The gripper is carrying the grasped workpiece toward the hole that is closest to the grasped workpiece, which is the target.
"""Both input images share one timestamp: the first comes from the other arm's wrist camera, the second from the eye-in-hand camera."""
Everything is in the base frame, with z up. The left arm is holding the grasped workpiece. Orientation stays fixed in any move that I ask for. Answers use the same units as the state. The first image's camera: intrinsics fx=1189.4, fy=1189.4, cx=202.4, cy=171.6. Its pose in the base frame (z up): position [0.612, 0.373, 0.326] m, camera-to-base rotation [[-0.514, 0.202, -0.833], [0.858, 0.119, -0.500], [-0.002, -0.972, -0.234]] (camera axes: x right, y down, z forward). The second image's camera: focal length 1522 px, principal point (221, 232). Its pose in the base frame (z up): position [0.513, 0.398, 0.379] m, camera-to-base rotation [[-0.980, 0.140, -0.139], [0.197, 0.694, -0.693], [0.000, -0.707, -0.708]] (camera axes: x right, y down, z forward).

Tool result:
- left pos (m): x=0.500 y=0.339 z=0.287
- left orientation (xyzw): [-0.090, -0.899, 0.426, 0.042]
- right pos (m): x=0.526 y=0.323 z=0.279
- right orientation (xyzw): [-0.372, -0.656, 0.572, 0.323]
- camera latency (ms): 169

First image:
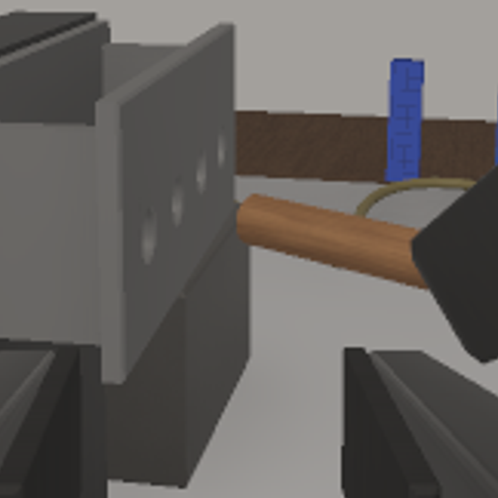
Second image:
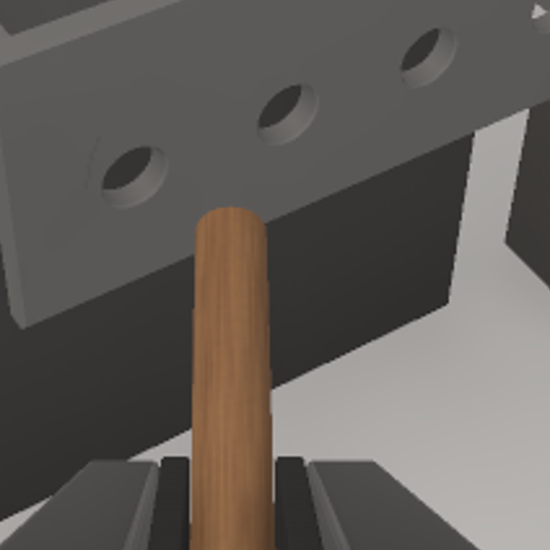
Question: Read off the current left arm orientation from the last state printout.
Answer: [-0.090, -0.899, 0.426, 0.042]
